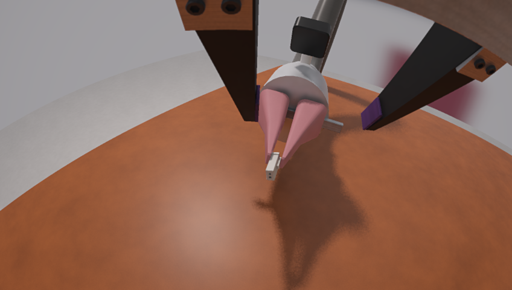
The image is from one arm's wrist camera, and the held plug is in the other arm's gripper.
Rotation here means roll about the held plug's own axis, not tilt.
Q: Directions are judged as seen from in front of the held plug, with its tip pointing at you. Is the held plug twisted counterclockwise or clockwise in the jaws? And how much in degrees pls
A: counterclockwise, 17°
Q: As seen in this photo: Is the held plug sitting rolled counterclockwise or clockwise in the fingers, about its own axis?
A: counterclockwise
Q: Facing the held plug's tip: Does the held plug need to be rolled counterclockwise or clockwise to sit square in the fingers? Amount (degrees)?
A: clockwise, 17°
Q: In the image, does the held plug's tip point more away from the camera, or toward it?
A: toward
